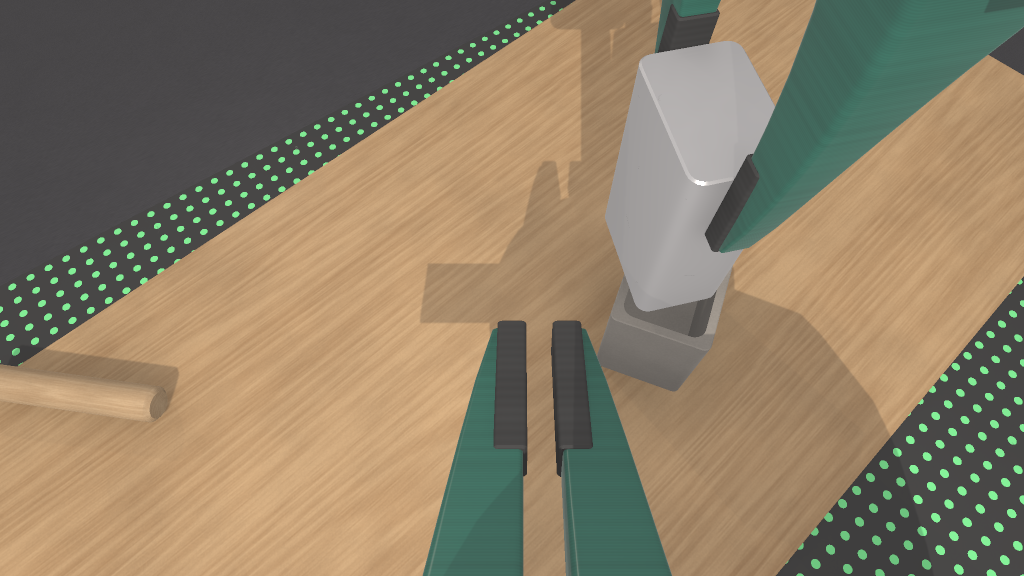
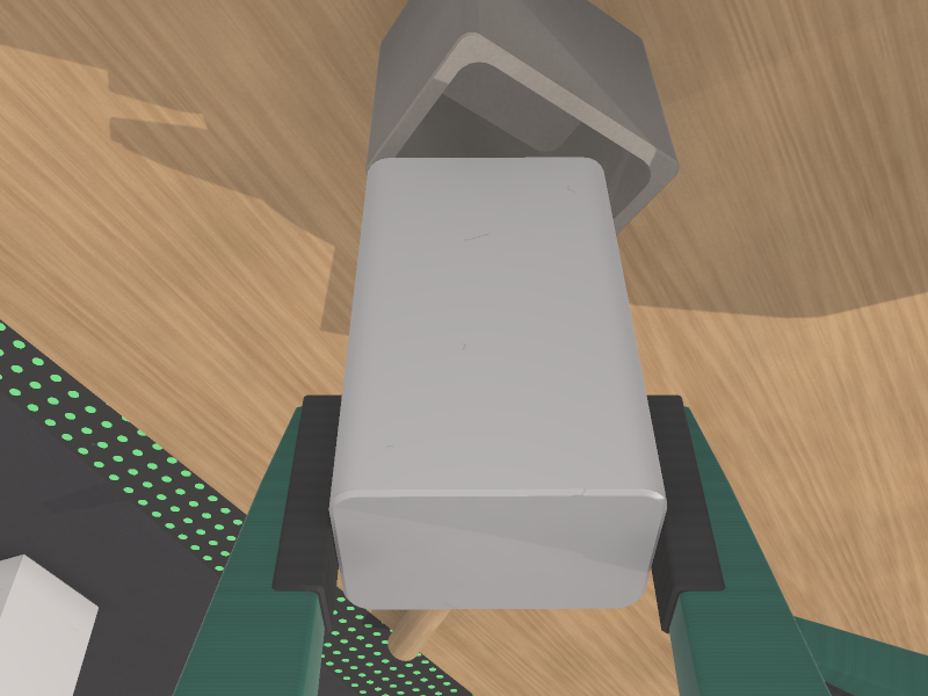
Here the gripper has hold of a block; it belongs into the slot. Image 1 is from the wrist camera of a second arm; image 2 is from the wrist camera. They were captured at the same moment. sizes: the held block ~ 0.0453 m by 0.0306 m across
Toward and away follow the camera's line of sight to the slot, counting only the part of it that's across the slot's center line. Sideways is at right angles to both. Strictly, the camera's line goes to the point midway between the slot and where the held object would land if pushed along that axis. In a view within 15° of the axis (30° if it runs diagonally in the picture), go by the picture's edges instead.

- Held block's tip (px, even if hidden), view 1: [658, 252]

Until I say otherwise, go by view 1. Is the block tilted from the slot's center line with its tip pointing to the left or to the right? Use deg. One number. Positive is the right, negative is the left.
0
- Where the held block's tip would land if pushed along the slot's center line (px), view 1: [654, 261]

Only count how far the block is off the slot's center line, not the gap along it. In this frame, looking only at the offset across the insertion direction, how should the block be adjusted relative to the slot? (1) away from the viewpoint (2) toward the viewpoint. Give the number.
2

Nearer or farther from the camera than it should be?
farther
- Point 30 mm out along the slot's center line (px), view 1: [697, 234]
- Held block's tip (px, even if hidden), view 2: [484, 220]
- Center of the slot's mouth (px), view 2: [522, 171]
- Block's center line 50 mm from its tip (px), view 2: [491, 410]
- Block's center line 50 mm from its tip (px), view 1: [691, 170]
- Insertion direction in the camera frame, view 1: [0.00, 0.44, 0.90]
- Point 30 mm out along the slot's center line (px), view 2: [530, 269]
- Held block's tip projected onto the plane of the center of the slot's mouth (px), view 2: [484, 199]
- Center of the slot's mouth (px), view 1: [677, 274]

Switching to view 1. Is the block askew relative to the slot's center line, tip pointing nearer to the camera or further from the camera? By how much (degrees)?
0 deg
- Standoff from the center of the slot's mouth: 0.0072 m
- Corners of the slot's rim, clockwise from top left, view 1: [653, 215], [730, 239], [703, 341], [620, 312]

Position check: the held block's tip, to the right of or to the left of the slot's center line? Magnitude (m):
Left, 0.0100 m

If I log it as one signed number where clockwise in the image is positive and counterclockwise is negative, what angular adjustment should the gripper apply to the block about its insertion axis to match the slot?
34°

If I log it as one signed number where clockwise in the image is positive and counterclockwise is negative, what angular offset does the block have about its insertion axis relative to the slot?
-34°
